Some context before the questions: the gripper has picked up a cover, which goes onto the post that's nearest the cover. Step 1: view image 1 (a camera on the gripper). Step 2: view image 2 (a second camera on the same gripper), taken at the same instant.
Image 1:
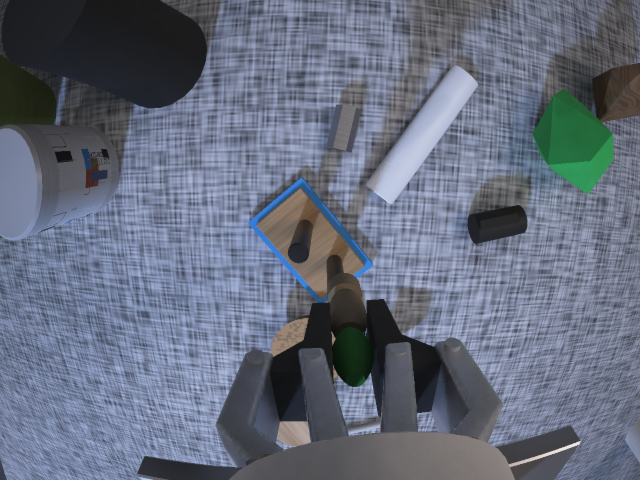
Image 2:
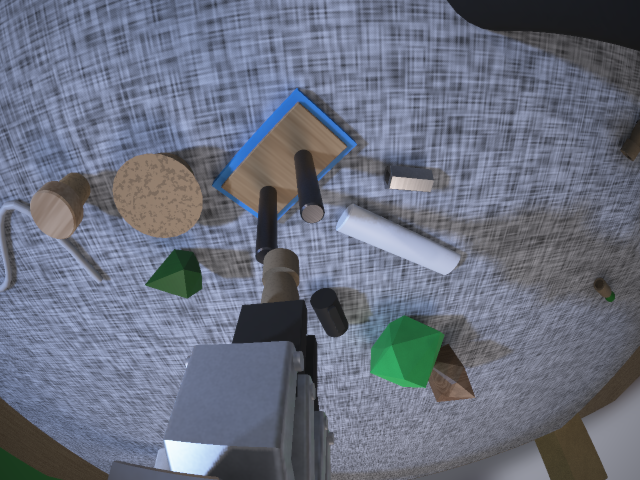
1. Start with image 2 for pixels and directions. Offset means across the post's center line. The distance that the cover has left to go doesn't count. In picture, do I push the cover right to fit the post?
No

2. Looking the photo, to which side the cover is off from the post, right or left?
Right

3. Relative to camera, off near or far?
Far

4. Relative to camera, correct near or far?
Near

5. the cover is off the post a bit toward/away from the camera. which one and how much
away, 1.6 mm

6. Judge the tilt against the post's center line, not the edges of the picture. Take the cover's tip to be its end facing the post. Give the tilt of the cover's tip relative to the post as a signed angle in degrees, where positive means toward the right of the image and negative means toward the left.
+2°

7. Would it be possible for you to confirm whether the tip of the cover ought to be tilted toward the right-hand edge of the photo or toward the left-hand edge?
It ought to be tilted toward the left-hand edge.

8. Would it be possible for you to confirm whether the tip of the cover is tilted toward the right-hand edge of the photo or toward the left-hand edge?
It is tilted toward the right-hand edge.
